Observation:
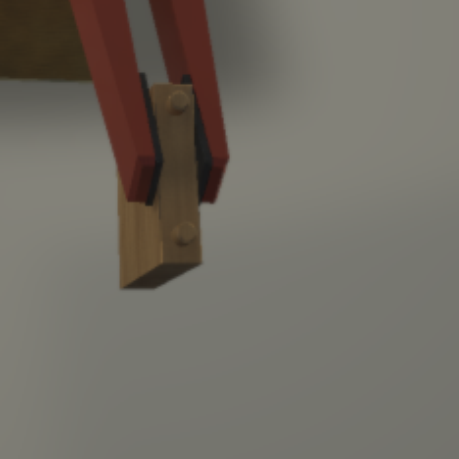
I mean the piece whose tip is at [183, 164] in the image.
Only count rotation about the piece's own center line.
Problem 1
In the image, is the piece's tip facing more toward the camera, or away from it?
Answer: Toward

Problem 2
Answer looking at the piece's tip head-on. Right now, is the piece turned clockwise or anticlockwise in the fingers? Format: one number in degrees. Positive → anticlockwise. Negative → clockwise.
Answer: 0
